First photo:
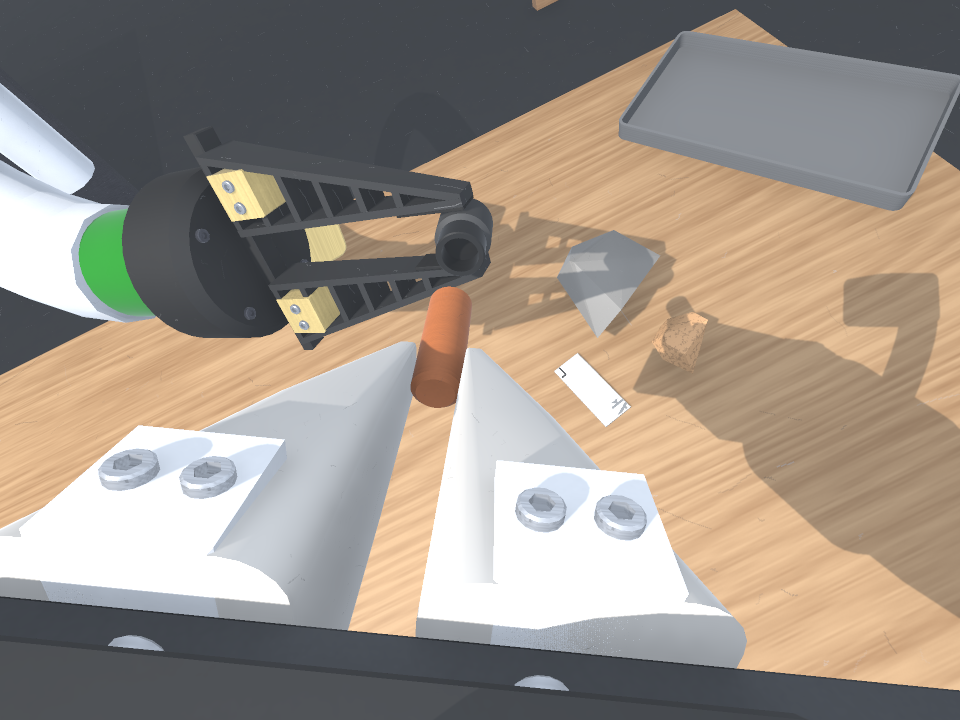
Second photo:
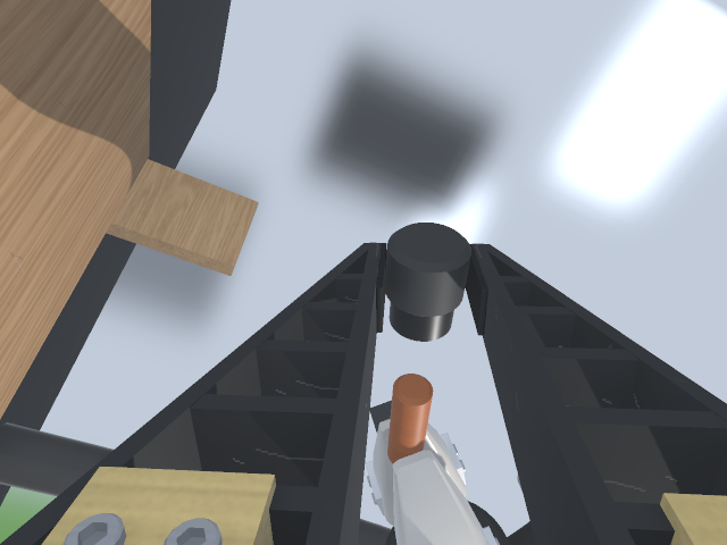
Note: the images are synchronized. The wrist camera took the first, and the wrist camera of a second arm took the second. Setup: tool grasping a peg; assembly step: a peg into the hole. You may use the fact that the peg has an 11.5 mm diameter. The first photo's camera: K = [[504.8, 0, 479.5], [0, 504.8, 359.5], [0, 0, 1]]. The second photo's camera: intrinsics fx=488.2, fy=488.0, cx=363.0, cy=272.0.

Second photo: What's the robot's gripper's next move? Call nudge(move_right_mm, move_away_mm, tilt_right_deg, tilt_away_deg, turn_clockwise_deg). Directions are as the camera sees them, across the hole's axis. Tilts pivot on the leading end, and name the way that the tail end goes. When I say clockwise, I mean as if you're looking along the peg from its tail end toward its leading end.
nudge(-0.3, -0.3, 0, -1, 0)
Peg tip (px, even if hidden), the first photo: [451, 301]
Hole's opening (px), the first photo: [459, 255]
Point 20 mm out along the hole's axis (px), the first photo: [453, 290]
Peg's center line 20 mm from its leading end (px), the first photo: [443, 348]
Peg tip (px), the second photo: [413, 386]
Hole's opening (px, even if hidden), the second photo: [420, 320]
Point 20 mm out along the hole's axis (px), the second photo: [413, 372]
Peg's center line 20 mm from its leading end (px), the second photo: [408, 426]
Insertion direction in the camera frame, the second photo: [0.02, -0.79, -0.62]
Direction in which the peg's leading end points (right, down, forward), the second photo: [0.02, -0.78, -0.63]
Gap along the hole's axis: 26.3 mm
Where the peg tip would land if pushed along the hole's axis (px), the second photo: [421, 319]
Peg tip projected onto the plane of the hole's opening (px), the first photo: [460, 254]
